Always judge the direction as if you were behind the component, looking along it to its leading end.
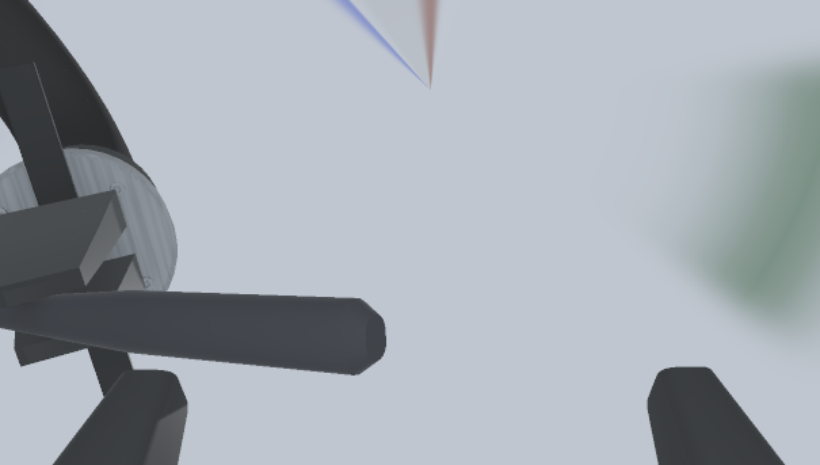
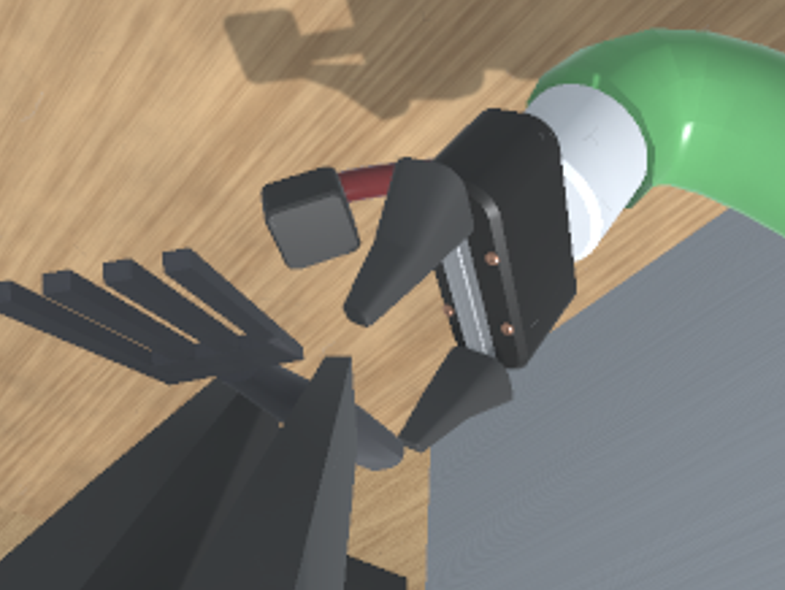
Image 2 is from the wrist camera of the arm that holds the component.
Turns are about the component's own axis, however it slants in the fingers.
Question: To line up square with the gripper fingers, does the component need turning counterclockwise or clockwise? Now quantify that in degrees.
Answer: Clockwise, 11 degrees
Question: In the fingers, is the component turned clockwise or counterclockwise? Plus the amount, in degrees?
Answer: Counterclockwise, 11 degrees
